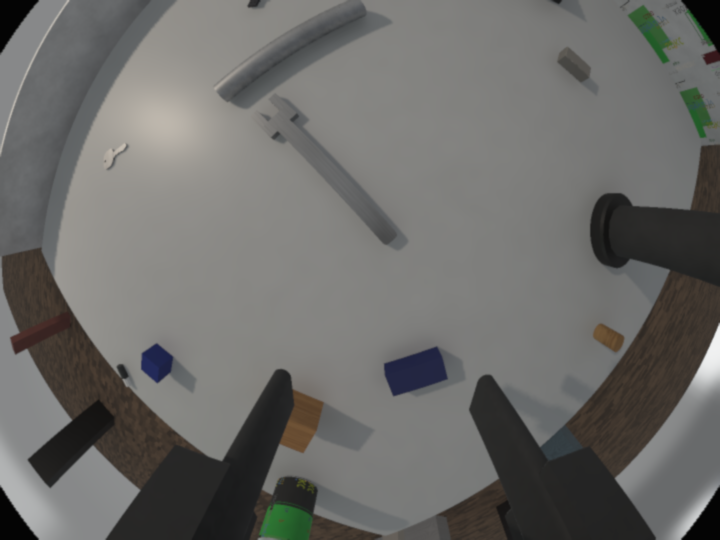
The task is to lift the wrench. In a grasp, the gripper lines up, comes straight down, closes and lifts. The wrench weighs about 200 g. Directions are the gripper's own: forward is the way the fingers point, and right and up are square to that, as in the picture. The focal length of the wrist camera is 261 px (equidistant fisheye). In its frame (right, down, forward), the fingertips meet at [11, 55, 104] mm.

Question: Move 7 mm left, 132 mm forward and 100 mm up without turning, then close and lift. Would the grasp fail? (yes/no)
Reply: yes

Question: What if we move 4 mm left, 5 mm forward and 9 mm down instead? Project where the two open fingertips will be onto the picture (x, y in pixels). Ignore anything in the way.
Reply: [290, 396] and [457, 402]

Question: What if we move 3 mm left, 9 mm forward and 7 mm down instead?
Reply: [292, 387] and [456, 393]
